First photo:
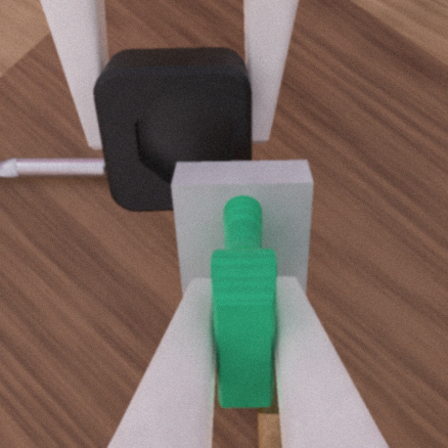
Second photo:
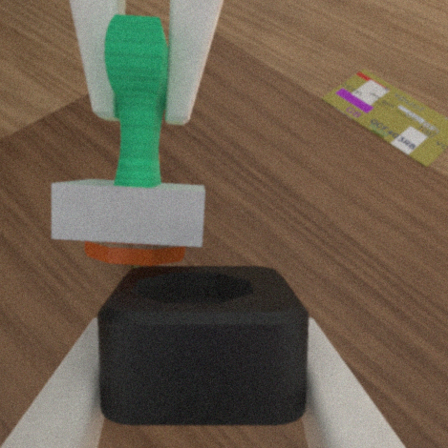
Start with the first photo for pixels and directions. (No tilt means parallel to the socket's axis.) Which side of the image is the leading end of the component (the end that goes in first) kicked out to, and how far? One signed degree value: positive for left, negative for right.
-3.2°
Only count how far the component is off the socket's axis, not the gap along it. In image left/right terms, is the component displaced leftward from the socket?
No
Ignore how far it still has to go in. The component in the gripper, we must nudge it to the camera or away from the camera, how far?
To the camera, 22 mm.
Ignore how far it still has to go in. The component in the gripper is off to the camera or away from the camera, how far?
Away from the camera, 22 mm.
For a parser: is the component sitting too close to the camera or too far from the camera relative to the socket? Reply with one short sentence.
It is too far from the camera.
